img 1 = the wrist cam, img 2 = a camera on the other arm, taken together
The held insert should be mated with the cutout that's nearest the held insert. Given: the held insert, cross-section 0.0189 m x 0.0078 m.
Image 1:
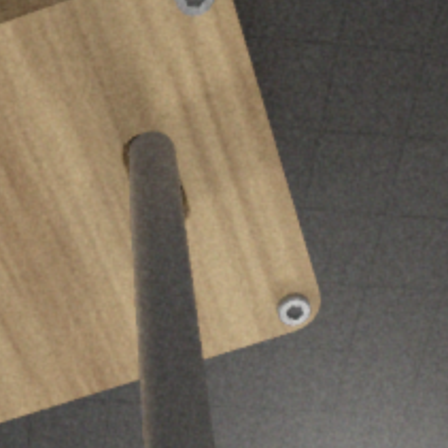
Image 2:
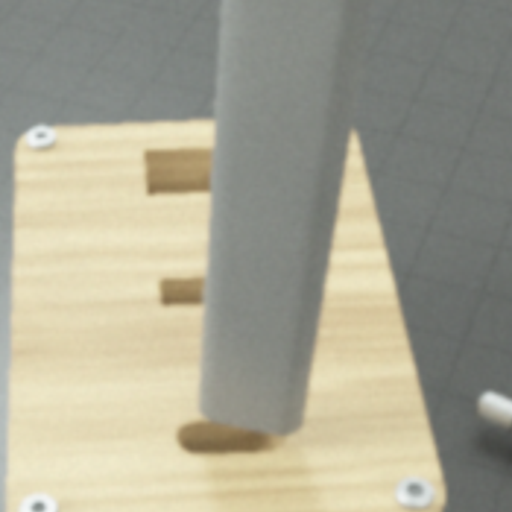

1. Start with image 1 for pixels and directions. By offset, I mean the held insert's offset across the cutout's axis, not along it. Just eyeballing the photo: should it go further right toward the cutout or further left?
It should go further right.

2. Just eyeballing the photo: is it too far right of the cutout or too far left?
It's too far left.

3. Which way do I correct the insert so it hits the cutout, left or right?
right

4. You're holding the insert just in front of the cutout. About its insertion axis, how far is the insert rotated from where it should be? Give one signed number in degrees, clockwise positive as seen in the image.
+18°

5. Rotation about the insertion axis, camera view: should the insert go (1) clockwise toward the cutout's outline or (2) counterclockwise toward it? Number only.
2

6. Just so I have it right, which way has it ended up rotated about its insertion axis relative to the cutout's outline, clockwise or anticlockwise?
Clockwise

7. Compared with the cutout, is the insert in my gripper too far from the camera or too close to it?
It's too close to the camera.
